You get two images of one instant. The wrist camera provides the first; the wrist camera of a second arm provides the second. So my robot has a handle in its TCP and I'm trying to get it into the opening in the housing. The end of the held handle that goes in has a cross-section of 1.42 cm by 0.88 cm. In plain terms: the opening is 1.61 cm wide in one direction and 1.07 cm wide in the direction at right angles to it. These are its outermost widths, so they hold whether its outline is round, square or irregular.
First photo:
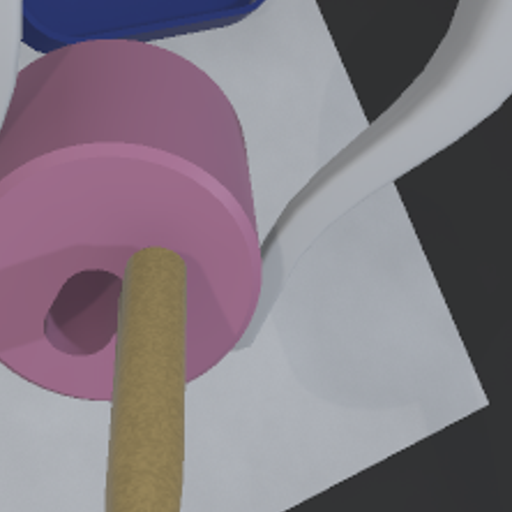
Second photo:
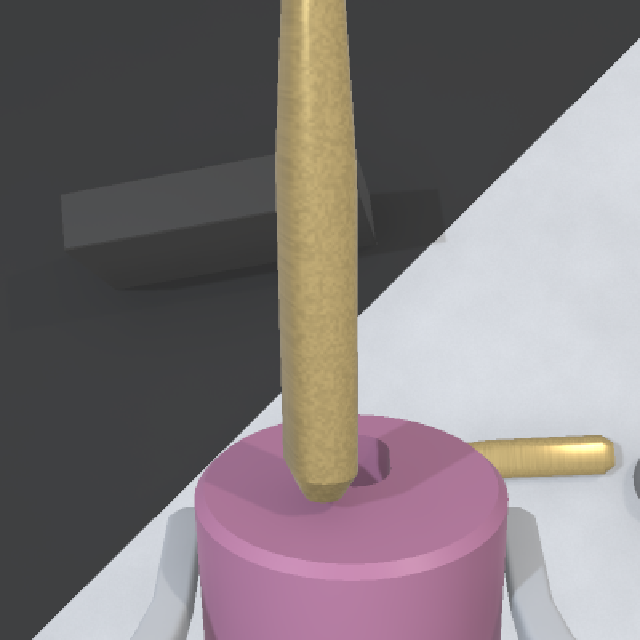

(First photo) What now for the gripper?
Swing the handle's back end 2 deg to the right and 5 deg nearer to the camera, pivoting on its leading end. Twist it 18 deg clockwise, as seen from its back end. Move the handle 9.7 mm to the left and 8.9 mm further from the camera. Then push it straight in.
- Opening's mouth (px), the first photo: x=86, y=313
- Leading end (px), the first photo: x=153, y=270
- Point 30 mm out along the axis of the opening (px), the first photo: x=81, y=440
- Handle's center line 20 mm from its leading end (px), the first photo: x=149, y=360
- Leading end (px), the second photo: x=320, y=489
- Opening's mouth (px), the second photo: x=354, y=459
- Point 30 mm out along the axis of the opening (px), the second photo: x=352, y=268
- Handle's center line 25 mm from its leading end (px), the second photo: x=317, y=314
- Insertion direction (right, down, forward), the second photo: [0.02, 0.93, 0.37]
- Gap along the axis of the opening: 2.1 mm
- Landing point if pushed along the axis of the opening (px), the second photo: x=320, y=502
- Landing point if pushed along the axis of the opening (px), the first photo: x=153, y=262
